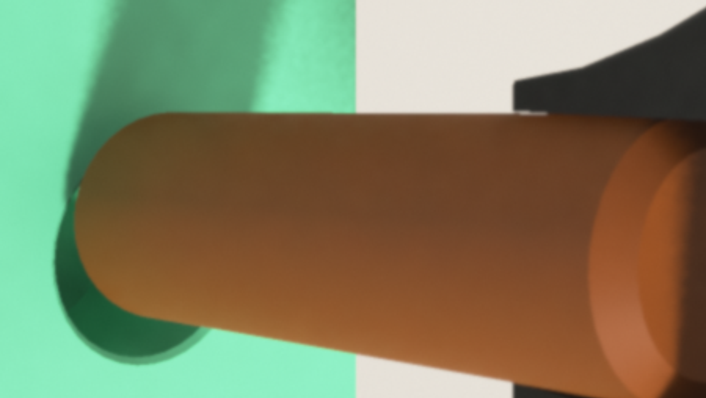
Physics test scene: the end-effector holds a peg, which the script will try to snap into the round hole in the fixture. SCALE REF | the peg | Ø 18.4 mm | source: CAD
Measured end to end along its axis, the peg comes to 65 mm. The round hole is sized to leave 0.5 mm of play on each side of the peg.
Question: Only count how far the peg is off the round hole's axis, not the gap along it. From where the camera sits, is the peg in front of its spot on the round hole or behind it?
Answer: in front

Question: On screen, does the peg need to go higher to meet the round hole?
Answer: No

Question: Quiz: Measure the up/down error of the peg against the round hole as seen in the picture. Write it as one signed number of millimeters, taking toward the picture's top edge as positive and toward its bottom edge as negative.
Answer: +3.5 mm

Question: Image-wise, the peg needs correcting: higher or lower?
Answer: Lower

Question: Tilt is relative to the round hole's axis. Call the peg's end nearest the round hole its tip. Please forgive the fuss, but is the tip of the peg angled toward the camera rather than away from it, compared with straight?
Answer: No
